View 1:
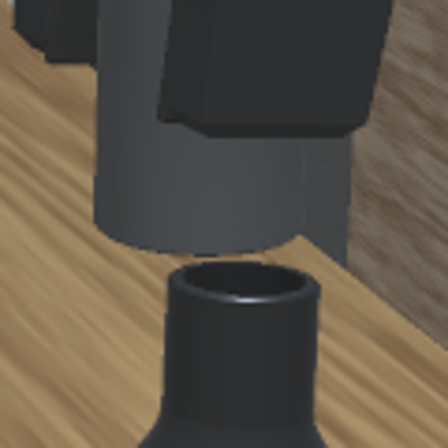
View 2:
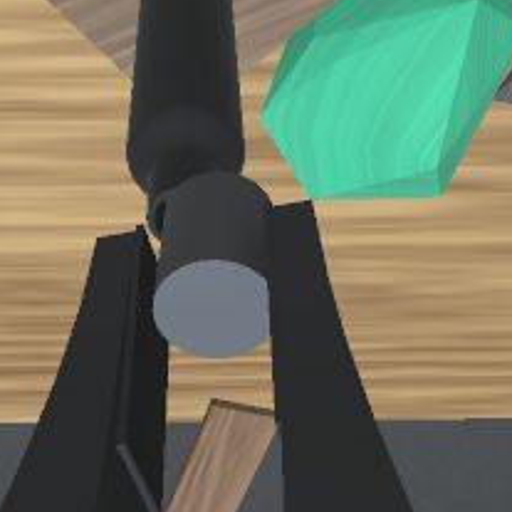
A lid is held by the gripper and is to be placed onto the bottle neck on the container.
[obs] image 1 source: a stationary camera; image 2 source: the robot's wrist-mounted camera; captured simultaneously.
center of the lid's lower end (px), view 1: (198, 225)
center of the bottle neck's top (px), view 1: (243, 279)
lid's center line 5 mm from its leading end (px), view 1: (200, 160)
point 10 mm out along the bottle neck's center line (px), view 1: (250, 146)
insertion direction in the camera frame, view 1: [-0.04, 0.99, 0.16]
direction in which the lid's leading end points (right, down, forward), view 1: [-0.02, 0.97, 0.22]
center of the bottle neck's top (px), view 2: (185, 219)
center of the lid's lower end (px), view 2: (220, 218)
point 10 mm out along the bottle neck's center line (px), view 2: (185, 261)
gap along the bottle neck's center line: 3 mm
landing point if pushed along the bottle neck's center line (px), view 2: (219, 206)
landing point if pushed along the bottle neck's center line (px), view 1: (196, 263)
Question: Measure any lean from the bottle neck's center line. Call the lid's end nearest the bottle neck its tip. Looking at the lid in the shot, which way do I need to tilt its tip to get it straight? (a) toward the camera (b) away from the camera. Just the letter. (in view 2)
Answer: a
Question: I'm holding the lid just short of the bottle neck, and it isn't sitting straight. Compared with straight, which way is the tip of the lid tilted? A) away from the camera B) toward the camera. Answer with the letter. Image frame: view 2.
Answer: A
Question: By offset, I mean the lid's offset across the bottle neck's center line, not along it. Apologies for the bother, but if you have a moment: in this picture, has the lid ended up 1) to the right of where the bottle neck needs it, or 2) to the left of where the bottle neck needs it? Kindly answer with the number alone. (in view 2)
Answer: 1
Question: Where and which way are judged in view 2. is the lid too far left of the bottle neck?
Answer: no
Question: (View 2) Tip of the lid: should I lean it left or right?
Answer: Left.
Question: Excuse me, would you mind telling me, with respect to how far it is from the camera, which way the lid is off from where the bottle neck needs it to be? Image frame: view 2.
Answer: Too near the camera
